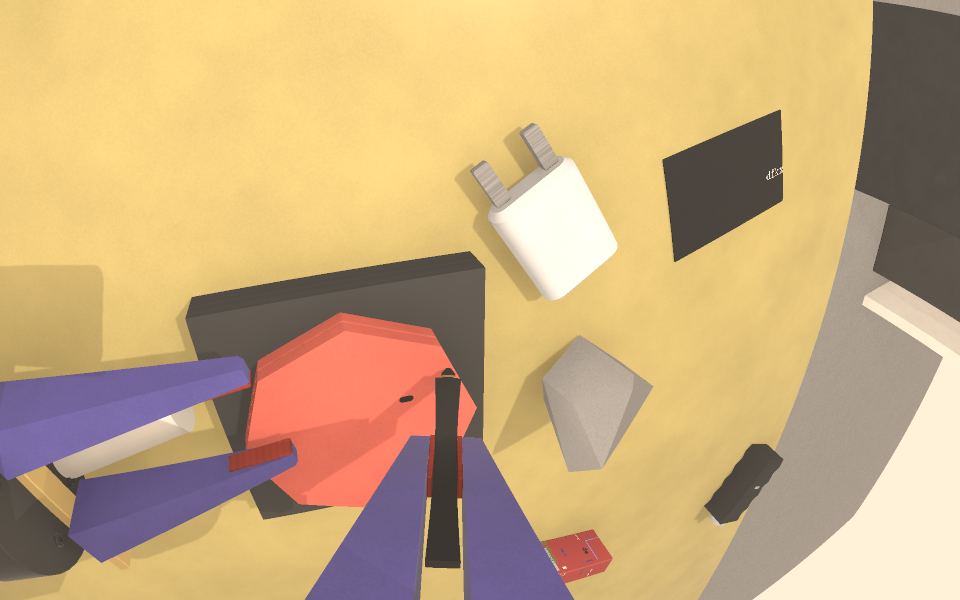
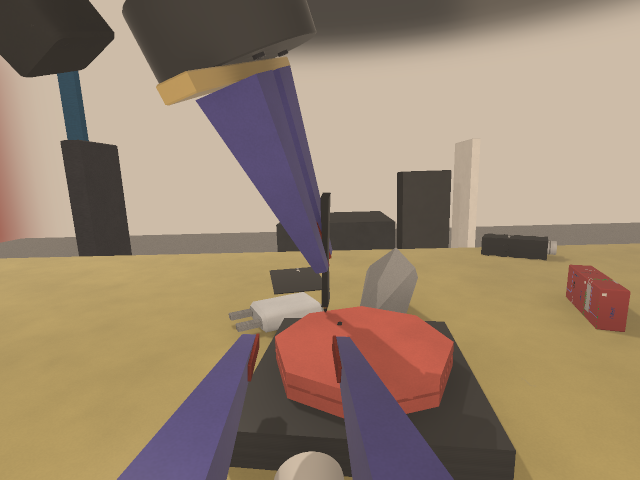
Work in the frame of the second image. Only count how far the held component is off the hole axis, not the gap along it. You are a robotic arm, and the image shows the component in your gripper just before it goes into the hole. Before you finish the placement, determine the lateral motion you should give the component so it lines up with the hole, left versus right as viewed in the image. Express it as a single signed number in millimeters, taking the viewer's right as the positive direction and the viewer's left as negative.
+8 mm
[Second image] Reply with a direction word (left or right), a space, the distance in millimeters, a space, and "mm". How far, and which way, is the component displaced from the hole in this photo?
left 8 mm
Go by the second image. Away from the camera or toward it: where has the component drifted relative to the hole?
Away from it
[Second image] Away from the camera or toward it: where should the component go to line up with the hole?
Toward it
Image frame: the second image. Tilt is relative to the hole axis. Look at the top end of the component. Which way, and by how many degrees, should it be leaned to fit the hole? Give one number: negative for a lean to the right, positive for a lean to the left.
+2°
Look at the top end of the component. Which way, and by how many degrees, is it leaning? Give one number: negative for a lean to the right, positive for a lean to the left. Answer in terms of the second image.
-2°
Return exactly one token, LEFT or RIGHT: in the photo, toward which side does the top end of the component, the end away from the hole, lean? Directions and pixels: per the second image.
RIGHT
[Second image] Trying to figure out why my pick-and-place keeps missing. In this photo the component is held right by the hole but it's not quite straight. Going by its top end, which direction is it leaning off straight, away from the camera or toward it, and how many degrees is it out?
Toward the camera, 20°
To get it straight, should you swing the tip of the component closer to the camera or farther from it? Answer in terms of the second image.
closer
